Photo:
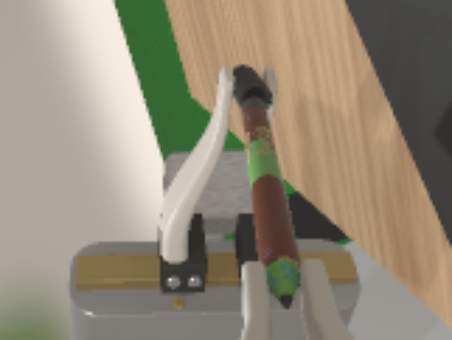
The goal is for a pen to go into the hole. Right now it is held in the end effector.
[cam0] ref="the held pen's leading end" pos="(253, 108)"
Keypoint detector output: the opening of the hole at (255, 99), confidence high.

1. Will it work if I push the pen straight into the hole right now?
Not yet. Swing the pen's rear end 7 degrees right, pivoting on its leading end. Shift the pen 3 mm right and 1 mm down in the image. Then push it straight in.
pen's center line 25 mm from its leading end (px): (258, 134)
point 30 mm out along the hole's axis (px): (275, 127)
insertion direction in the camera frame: [-0.15, -0.31, 0.94]
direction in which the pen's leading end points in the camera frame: [-0.03, -0.32, 0.95]
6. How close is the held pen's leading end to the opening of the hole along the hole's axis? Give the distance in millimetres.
Hard to tell at this size: roughly 0 to 19 mm. A closer look would help.
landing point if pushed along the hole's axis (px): (246, 96)
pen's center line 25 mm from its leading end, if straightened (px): (270, 133)
